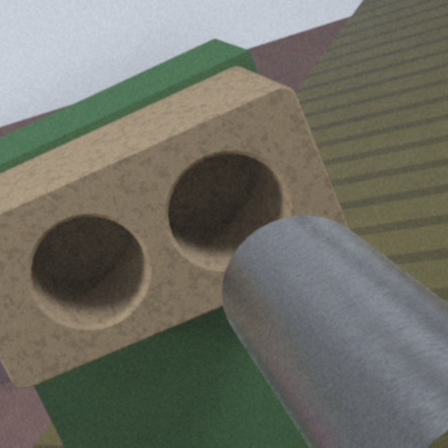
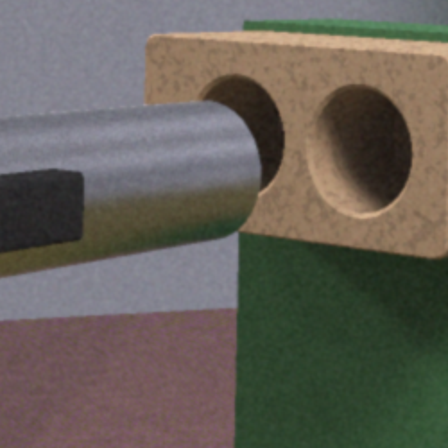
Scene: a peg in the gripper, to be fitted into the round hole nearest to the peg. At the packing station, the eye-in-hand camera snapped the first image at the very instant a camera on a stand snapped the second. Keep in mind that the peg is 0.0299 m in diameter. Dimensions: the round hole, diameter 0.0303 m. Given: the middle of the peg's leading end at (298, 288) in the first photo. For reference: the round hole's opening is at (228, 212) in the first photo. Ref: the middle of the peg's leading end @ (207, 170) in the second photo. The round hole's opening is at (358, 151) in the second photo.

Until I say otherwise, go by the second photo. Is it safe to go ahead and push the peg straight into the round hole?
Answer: Yes. It's lined up and straight, so guide it straight in.
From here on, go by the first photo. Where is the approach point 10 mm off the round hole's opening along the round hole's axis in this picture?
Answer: (238, 223)
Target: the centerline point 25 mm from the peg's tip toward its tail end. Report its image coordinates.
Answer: (350, 344)
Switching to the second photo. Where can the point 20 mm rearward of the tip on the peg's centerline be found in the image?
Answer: (138, 179)
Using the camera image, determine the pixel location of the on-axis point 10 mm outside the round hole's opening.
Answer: (332, 154)
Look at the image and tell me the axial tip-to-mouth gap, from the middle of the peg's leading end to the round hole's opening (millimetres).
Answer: 52.2
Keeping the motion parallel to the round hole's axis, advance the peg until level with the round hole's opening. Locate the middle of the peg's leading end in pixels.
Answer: (358, 151)
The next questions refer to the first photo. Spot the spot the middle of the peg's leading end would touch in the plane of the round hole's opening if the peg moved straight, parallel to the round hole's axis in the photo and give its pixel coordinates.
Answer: (227, 212)
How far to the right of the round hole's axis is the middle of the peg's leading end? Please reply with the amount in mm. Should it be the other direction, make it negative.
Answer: -0.1
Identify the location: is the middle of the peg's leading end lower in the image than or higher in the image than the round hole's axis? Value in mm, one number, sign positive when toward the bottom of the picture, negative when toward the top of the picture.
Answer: 0.0
